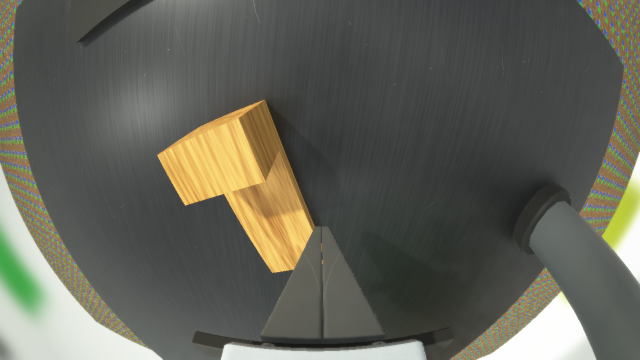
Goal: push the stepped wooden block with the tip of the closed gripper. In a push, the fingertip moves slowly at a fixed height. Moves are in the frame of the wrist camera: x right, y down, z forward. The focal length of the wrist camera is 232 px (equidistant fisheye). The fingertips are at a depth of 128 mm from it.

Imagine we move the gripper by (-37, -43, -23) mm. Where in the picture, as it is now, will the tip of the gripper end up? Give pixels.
(243, 152)

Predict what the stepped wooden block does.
It slides, and turns counterclockwise by about 20° (seen from above).

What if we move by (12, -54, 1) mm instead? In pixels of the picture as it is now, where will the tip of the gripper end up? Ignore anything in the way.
(343, 138)

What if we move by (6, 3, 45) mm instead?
(329, 225)
